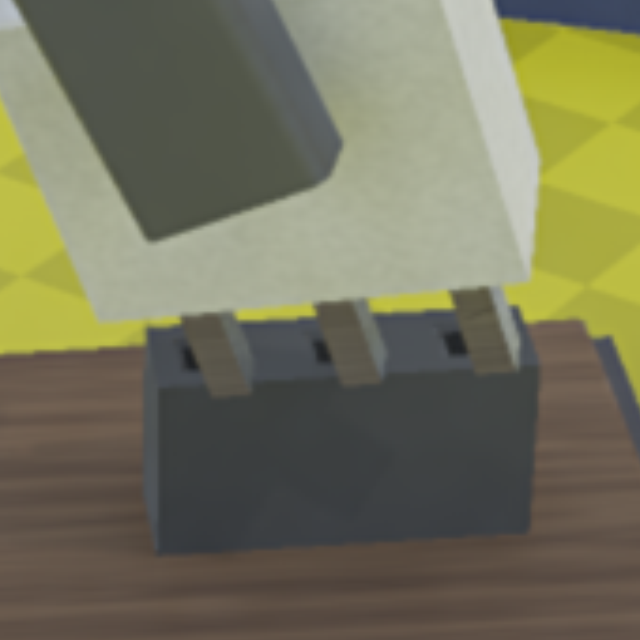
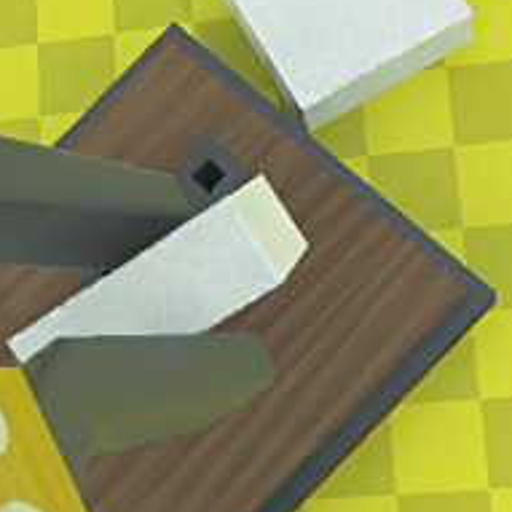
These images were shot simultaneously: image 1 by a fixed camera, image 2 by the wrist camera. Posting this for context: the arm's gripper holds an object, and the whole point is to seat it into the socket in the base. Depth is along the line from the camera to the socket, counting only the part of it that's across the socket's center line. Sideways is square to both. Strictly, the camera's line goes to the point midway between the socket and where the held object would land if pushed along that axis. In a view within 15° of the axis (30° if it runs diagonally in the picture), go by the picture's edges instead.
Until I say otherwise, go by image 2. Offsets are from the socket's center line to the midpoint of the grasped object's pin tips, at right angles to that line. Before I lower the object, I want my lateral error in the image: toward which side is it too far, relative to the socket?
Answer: The right.

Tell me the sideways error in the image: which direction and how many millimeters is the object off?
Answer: Right, 2.2 mm

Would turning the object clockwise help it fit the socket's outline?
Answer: No.

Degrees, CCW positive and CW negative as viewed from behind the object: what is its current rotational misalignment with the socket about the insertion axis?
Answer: -16°
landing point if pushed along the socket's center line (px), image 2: [209, 263]
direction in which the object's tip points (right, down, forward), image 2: [0.22, -0.18, 0.96]
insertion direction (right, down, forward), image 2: [0.21, 0.23, 0.95]
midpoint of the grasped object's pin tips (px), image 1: [364, 368]
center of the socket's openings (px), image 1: [340, 345]
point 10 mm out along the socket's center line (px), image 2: [146, 195]

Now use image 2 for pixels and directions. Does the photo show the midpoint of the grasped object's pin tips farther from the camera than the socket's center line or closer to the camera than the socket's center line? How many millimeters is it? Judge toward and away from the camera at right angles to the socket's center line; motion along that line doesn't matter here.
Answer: 7.6 mm closer
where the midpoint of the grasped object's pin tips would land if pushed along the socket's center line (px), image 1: [362, 413]

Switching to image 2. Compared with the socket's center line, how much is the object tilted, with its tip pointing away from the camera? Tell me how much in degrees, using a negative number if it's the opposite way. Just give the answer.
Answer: 21

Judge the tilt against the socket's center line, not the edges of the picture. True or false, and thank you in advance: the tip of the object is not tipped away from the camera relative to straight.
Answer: False
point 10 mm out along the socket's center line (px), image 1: [345, 201]
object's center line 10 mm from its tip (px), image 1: [324, 259]
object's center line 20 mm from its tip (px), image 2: [173, 284]

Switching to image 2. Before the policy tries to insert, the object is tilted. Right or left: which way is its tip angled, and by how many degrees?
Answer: Right, 13 degrees
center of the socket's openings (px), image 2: [162, 221]
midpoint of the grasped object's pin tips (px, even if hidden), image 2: [205, 256]

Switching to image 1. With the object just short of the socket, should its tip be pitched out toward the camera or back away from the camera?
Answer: Out toward the camera
